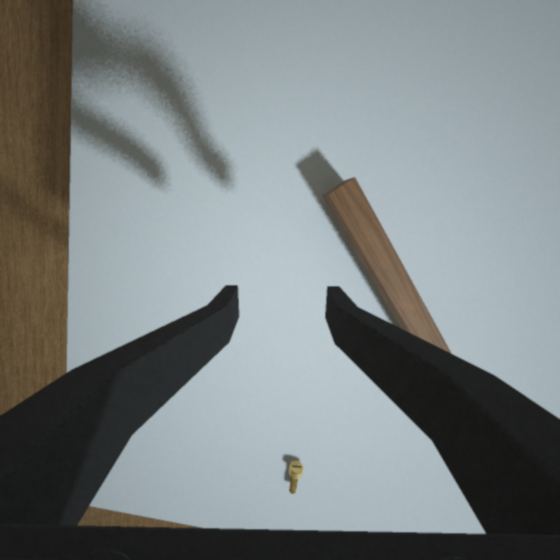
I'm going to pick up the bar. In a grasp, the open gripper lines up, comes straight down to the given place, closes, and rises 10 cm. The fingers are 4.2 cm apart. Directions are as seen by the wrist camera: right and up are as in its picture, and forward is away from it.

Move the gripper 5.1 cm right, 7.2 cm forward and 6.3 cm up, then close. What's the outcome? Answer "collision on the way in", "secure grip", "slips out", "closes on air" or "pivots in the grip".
secure grip

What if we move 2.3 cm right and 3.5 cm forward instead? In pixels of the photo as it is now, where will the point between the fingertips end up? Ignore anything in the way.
[318, 297]

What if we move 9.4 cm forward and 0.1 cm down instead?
[281, 293]

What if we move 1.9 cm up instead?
[282, 262]

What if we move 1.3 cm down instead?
[282, 327]

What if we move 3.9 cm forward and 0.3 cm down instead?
[281, 300]

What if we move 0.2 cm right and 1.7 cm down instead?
[286, 336]

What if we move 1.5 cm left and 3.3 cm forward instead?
[256, 297]

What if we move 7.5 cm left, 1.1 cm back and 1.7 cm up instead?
[112, 264]
